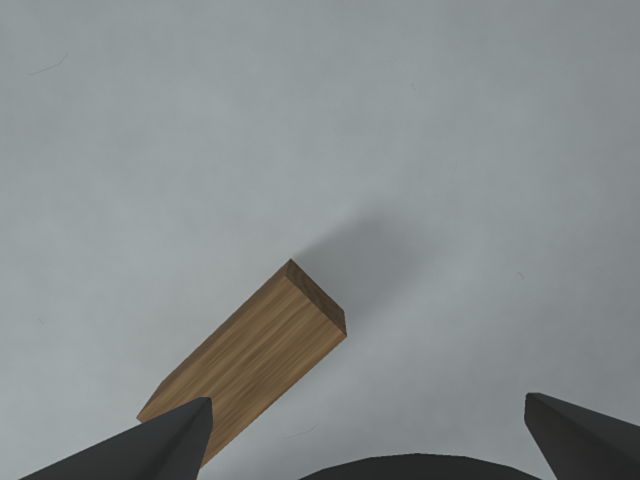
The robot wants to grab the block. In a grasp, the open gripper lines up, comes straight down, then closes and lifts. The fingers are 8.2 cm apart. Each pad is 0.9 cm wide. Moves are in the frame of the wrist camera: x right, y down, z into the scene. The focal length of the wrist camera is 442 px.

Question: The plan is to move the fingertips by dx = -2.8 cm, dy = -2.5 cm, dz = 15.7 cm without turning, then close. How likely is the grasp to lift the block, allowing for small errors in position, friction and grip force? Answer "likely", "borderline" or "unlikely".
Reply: unlikely
